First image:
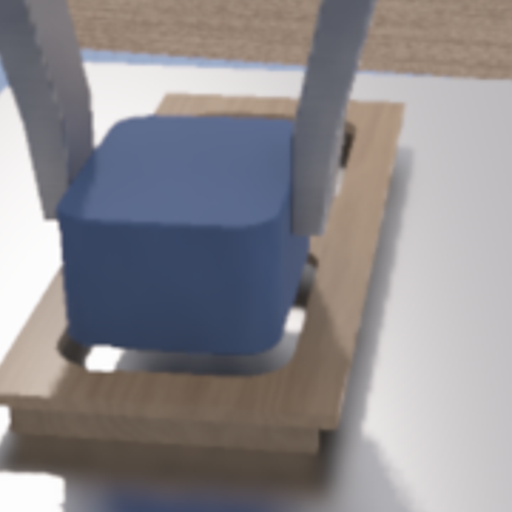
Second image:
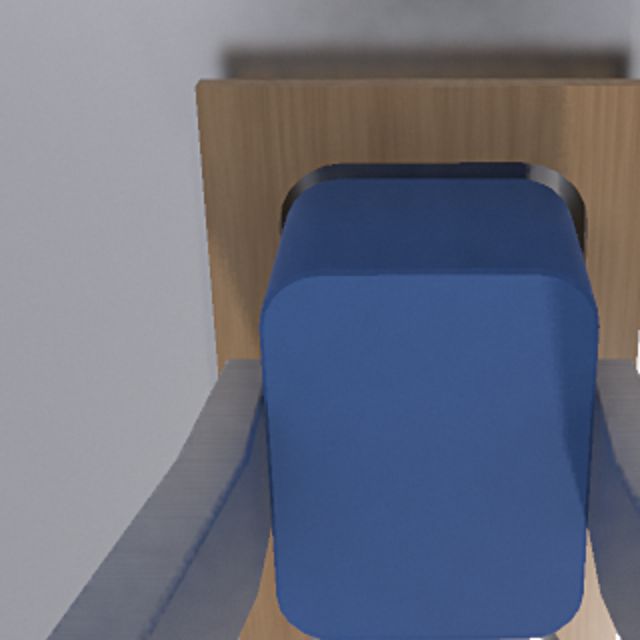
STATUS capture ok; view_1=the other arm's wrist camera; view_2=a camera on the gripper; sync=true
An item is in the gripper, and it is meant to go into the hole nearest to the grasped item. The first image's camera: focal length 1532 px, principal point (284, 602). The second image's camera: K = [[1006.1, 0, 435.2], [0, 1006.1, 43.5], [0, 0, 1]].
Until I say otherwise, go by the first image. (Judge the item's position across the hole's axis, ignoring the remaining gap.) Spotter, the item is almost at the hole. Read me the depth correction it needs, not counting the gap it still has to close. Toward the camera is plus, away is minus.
-1.7 mm
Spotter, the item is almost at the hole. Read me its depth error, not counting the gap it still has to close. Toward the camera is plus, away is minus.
+1.7 mm
